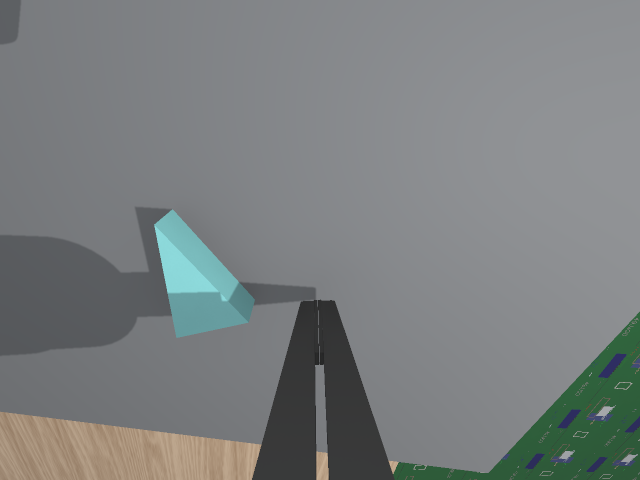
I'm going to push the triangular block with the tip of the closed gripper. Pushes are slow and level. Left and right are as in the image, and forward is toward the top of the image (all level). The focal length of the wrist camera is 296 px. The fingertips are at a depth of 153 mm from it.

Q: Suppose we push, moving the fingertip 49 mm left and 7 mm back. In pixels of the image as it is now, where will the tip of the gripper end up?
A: (223, 318)

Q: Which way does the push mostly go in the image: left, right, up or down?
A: left

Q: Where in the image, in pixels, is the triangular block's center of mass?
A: (201, 288)

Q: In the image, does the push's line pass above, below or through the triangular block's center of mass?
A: Below it

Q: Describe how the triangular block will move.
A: It slides, and turns clockwise by about 30° (seen from above).

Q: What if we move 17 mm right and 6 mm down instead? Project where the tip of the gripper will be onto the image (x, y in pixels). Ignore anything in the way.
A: (349, 297)
